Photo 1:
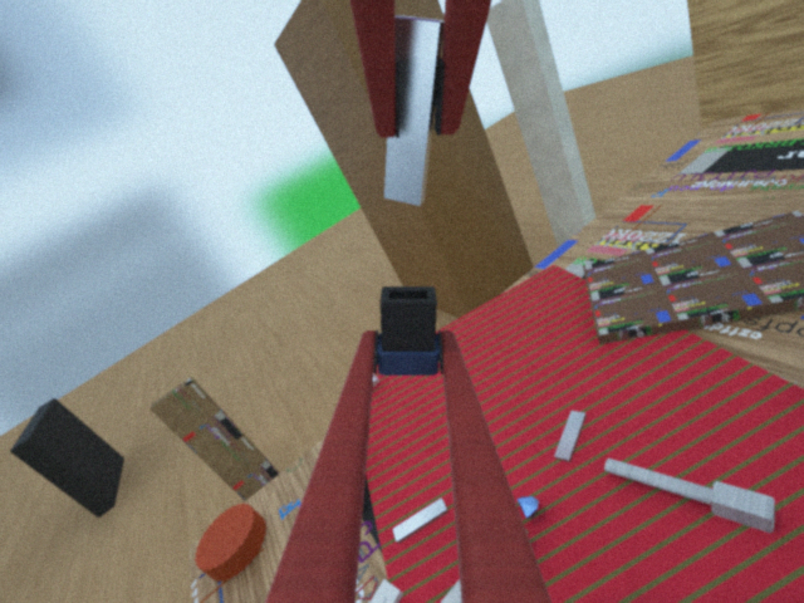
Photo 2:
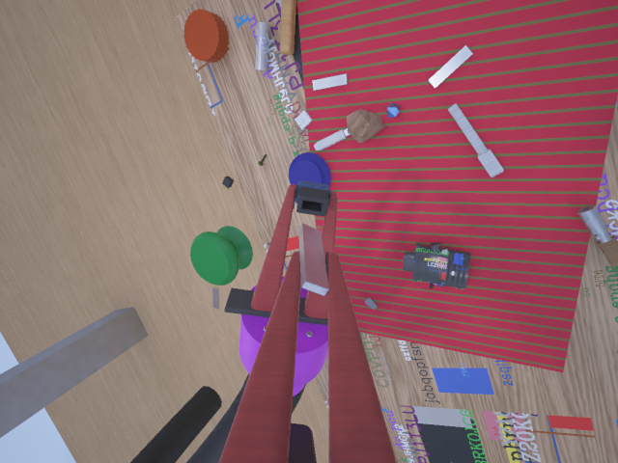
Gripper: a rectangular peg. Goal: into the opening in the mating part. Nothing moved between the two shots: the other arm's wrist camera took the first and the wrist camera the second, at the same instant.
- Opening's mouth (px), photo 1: (408, 293)
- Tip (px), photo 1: (404, 200)
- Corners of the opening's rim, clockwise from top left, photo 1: (389, 290), (427, 290), (427, 297), (389, 297)
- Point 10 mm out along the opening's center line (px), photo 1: (408, 265)
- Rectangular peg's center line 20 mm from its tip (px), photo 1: (410, 125)
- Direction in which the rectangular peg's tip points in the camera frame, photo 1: [-0.08, 0.80, 0.60]
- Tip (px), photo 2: (309, 229)
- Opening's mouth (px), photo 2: (312, 206)
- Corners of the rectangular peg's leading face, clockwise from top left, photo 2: (302, 222), (320, 230), (316, 236), (298, 228)
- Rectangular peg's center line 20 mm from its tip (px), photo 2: (312, 253)
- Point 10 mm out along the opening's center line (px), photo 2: (312, 212)
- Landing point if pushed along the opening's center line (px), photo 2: (310, 208)
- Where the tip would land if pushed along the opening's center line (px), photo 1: (404, 295)
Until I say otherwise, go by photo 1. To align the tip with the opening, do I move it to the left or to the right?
Right
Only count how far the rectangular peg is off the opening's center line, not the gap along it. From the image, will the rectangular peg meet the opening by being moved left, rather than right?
No
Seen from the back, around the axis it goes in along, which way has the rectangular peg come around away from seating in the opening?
Clockwise
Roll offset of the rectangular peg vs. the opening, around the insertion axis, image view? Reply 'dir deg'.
cw 19.5
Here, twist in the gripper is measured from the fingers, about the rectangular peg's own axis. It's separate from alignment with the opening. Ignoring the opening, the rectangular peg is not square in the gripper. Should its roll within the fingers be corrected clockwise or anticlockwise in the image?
Anticlockwise
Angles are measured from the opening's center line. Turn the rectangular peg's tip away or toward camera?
toward
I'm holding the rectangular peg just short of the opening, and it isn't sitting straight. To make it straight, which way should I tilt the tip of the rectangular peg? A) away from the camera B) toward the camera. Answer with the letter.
B
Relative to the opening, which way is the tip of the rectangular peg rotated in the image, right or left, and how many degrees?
Left, 4.8 degrees
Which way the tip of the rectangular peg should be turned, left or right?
It should be turned to the right.
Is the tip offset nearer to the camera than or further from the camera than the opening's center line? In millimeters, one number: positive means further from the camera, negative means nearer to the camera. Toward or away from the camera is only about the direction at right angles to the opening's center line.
-1
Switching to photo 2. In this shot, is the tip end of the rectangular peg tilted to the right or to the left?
It's tilted to the left.
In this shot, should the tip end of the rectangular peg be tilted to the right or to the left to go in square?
It should be tilted to the right.
